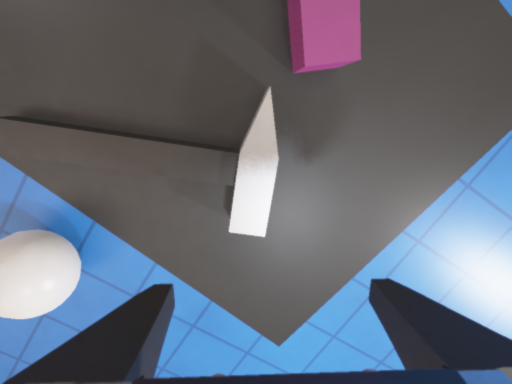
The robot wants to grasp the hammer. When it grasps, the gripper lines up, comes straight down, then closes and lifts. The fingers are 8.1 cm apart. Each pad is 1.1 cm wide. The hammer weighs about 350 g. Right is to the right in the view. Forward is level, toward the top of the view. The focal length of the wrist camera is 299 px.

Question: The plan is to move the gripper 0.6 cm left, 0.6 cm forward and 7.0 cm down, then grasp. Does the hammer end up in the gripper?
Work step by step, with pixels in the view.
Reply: Open fingertips: [190, 216] and [318, 213]
Their height above the table: 2.6 cm
Way in: clear.
Between the pads: nothing. They close 0.2 cm short of it.
Answer: No
